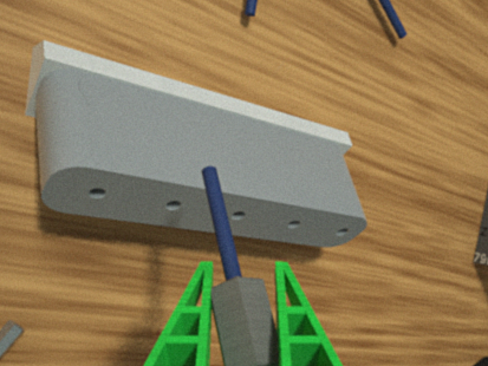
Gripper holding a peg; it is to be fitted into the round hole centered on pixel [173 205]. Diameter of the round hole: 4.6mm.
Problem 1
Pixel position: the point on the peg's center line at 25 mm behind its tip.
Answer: [227, 251]
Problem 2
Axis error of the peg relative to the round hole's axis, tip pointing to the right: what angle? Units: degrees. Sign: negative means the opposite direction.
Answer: 0.0
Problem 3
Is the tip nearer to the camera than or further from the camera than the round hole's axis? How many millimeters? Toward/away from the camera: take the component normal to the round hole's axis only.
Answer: 30 mm nearer
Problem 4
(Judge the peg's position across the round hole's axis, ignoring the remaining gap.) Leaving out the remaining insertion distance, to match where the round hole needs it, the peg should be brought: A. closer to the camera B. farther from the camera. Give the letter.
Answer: B
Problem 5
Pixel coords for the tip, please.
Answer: [209, 170]
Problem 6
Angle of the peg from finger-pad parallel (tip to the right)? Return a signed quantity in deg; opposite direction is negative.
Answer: -12.3
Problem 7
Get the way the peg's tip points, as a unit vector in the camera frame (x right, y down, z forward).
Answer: [-0.22, -0.87, 0.44]
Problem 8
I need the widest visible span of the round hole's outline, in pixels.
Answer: 14
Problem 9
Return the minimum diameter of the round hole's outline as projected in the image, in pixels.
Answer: 8
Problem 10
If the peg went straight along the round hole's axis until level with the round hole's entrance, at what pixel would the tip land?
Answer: [201, 137]
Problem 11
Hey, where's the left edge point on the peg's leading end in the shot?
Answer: [201, 172]
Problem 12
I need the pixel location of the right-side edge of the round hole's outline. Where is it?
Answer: [180, 204]
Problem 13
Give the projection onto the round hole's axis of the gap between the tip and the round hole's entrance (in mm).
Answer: 12
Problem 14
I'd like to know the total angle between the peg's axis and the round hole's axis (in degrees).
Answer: 1.1
